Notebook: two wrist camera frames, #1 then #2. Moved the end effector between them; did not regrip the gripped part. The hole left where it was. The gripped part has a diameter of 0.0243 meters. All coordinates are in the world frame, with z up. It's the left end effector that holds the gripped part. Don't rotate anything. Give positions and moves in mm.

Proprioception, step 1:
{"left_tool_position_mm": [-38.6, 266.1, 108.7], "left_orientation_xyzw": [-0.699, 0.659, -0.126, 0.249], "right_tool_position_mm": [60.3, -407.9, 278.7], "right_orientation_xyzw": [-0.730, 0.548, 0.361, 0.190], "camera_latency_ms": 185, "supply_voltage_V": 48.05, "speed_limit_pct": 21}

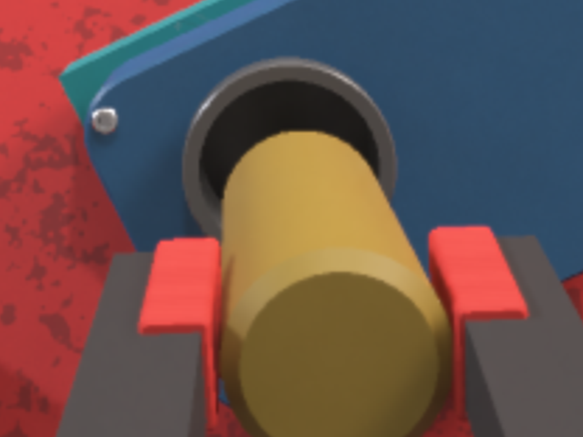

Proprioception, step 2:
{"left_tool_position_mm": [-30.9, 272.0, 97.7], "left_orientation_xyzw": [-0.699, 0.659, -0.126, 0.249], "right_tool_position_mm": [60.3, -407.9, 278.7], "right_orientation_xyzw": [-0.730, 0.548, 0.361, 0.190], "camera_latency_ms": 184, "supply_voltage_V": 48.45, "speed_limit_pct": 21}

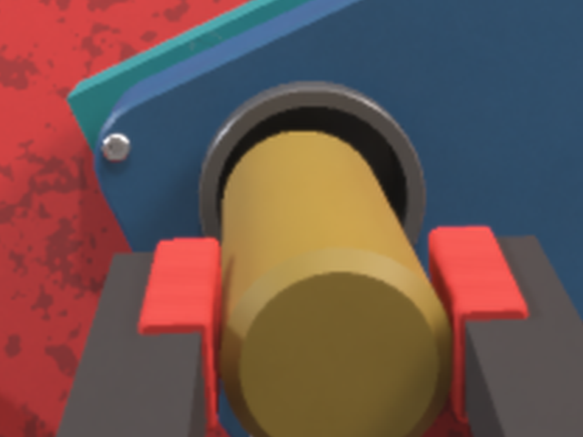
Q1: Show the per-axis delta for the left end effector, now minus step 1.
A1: [7.7, 5.9, -11.0]
